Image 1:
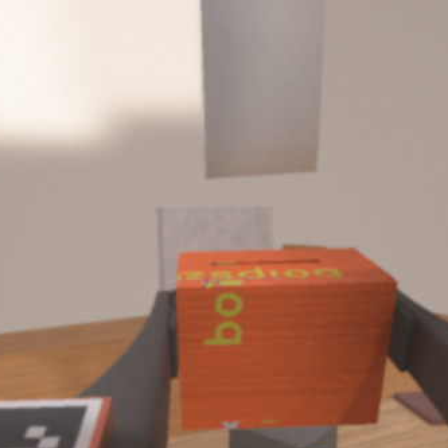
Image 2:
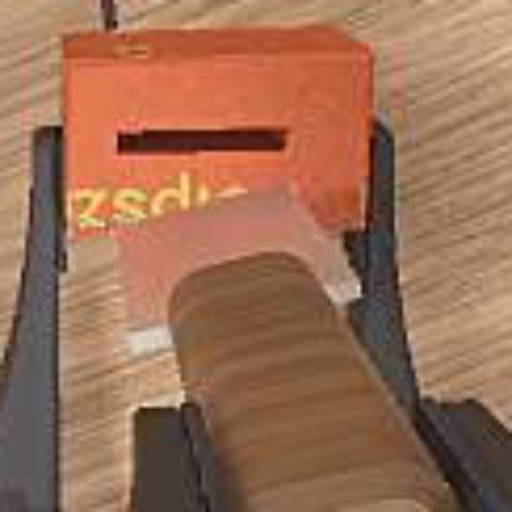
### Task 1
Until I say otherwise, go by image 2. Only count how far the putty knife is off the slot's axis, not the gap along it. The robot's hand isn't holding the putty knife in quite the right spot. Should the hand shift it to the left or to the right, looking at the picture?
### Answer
It should shift it to the right.
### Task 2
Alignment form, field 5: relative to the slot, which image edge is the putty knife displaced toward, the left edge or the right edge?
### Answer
Left edge
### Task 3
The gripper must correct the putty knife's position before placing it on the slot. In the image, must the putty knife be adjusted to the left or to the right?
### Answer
To the right
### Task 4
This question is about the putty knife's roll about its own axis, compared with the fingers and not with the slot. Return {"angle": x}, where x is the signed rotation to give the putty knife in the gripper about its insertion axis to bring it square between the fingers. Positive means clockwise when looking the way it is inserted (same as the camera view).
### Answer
{"angle": 13}
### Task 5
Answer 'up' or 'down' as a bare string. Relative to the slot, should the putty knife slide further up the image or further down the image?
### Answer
up
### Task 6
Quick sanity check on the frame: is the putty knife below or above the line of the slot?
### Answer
Below
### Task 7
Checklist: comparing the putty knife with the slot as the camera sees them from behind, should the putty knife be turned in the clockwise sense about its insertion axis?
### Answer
Yes
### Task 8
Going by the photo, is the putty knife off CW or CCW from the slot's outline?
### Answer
It's off 13° CCW.
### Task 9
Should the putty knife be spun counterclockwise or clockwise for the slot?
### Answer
Clockwise
